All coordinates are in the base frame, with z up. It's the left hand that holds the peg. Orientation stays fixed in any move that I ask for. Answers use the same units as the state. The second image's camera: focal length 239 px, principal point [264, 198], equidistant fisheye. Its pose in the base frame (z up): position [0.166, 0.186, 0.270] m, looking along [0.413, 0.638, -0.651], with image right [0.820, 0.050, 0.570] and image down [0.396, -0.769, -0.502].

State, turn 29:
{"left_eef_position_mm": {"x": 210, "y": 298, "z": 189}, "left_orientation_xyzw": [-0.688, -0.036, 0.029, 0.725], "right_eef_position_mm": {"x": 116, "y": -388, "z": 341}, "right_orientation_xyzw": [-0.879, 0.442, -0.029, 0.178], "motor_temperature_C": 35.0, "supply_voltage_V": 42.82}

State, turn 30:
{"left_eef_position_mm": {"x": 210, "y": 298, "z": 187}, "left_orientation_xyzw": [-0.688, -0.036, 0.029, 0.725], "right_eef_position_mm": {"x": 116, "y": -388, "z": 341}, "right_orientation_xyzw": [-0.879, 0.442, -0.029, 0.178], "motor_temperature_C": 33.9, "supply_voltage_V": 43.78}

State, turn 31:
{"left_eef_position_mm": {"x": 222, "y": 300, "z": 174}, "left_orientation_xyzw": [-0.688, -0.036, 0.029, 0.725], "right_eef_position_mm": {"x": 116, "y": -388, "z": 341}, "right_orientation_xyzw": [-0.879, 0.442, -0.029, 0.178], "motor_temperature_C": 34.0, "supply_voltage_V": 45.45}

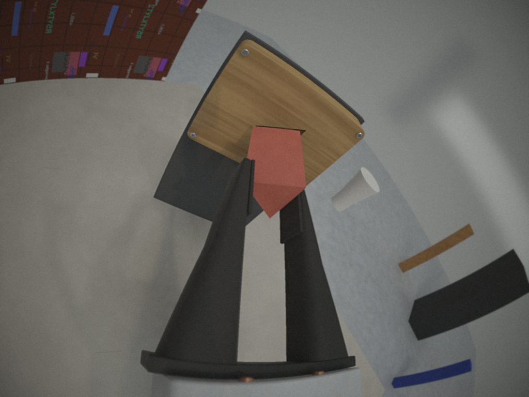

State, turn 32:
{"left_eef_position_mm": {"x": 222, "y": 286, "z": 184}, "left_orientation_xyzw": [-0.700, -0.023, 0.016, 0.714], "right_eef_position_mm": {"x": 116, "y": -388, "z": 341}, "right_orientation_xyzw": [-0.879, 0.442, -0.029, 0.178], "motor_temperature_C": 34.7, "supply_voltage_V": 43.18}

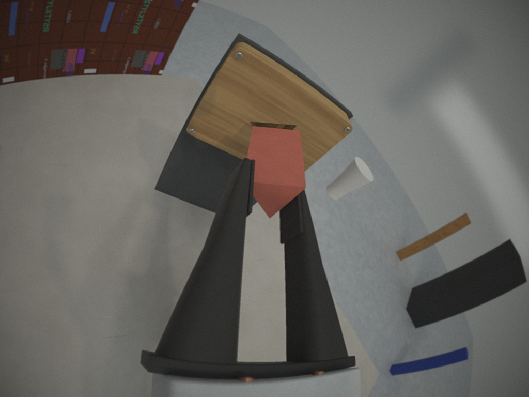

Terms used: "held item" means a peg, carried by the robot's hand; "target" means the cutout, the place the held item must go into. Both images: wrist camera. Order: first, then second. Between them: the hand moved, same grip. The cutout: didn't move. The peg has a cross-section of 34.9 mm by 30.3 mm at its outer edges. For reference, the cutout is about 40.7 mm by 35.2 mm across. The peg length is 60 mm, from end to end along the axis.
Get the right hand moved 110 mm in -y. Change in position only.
{"x": 0, "y": -110, "z": 0}

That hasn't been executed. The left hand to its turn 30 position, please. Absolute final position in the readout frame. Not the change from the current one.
{"x": 210, "y": 298, "z": 187}
